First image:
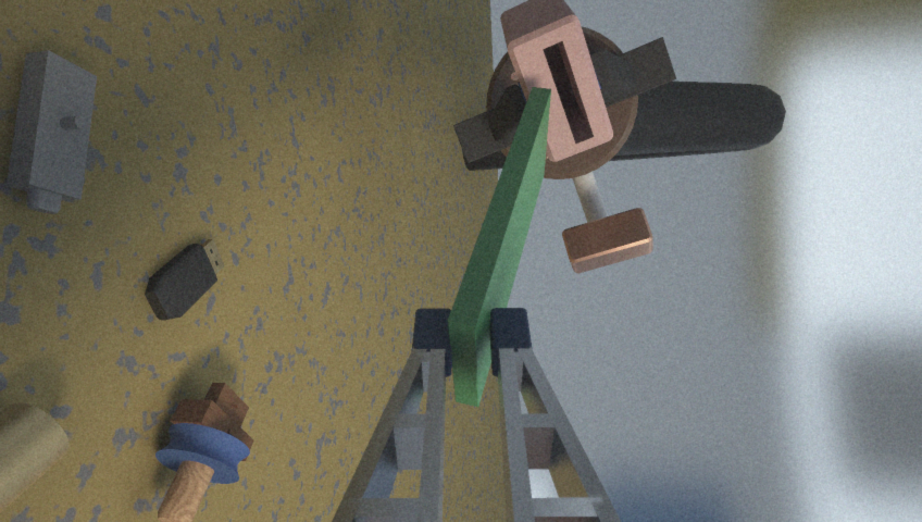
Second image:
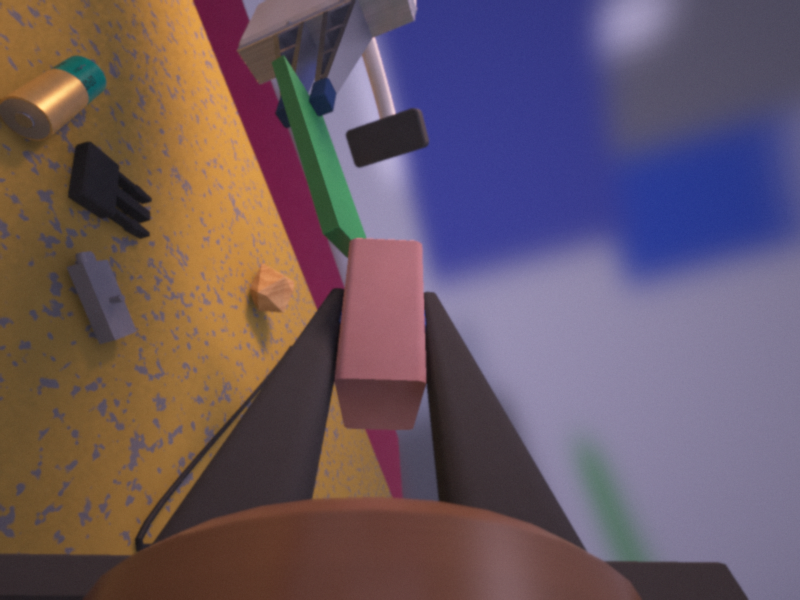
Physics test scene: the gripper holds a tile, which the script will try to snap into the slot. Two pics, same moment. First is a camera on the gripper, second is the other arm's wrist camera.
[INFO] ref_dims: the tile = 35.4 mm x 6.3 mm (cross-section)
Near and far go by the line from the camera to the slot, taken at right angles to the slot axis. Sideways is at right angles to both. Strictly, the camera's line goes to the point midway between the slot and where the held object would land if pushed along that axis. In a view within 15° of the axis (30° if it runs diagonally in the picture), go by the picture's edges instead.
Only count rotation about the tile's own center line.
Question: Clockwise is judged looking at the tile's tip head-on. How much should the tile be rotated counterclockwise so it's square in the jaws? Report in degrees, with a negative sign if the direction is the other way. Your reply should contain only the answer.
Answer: 2
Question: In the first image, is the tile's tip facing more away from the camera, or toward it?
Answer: away
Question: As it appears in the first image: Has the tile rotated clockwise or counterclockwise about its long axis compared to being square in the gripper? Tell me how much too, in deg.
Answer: counterclockwise, 2°
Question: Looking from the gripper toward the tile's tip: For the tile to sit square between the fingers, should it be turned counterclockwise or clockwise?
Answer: clockwise
